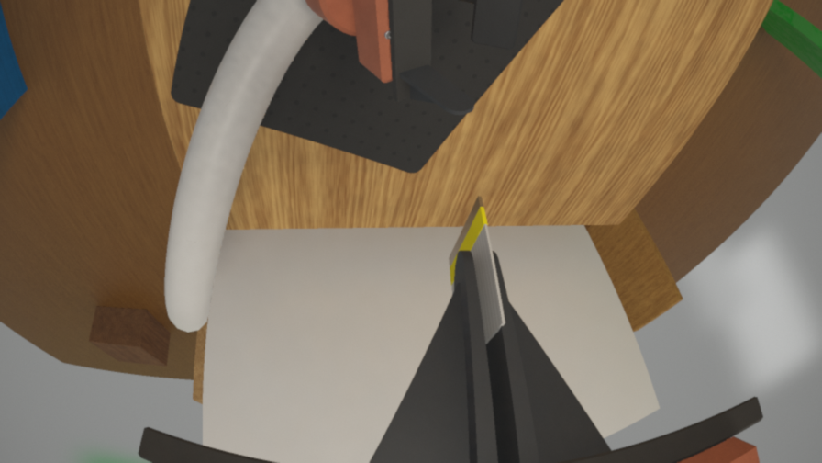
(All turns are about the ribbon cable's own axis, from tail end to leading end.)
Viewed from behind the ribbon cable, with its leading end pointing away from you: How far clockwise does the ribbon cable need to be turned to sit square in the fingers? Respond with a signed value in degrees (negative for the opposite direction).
-12
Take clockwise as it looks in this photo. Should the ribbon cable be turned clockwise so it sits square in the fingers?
No
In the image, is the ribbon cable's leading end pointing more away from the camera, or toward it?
Away
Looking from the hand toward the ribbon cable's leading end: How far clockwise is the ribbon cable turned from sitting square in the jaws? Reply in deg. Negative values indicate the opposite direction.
+12
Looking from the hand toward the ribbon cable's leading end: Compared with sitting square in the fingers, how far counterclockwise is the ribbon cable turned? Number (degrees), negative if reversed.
-12
